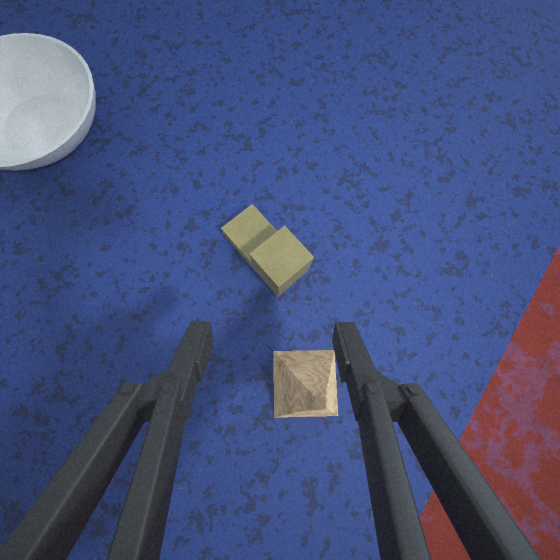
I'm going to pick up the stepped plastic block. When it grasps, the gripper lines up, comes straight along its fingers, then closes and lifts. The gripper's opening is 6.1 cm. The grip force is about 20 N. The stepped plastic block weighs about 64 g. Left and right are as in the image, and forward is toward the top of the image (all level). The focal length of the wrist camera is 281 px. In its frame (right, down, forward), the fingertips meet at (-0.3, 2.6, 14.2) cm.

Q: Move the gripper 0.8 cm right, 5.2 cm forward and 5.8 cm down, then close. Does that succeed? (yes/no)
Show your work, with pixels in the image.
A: Open fingertips: (243, 262) and (324, 263)
Their height above the table: 3.5 cm
Way in: clear.
The fingers overlap it by 1.8 cm from their tips.
Width at the pads: 4.5 cm
Once gripped, the pads press on it about 15° from head-on.
Weight: about 64 g
Center of mass: (271, 254)
The pads can hold that.
Answer: yes
